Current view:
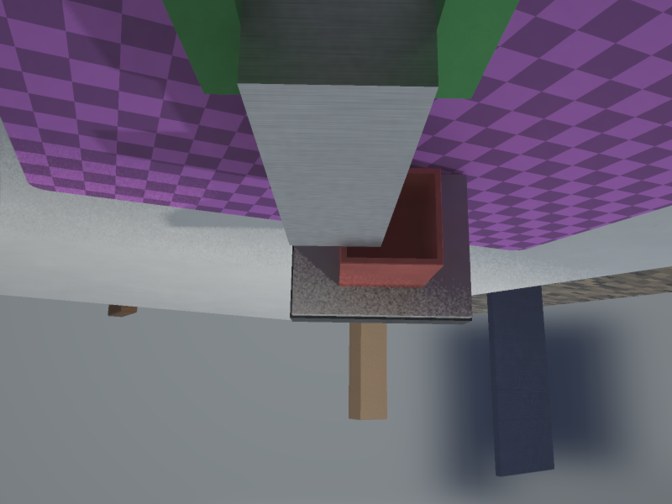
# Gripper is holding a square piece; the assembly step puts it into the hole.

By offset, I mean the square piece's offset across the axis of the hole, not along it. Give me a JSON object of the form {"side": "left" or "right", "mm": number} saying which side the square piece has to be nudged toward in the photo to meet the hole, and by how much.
{"side": "right", "mm": 24.6}
